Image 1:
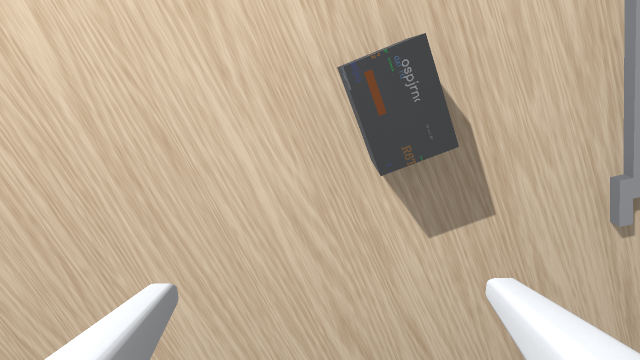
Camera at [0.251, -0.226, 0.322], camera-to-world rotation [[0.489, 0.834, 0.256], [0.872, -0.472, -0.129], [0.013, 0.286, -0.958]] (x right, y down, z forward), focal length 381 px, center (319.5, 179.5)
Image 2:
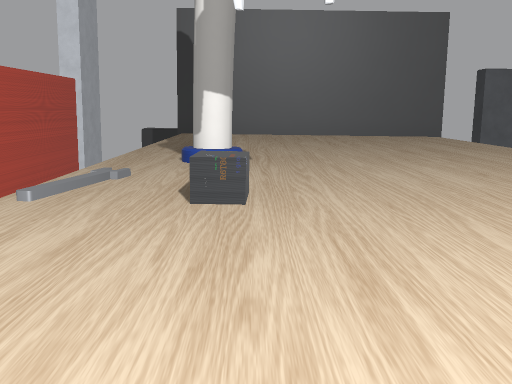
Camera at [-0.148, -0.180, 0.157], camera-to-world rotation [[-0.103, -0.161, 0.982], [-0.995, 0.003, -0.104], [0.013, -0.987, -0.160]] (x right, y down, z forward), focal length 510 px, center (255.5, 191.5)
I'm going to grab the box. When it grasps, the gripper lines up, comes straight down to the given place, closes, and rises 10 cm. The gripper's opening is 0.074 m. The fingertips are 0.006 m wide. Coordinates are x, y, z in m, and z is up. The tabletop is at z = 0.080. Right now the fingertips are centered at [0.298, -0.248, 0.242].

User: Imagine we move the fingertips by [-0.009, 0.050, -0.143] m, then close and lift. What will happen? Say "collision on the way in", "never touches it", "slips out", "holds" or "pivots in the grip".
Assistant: holds

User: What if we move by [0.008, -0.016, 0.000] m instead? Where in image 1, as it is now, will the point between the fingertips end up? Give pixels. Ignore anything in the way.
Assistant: [293, 341]
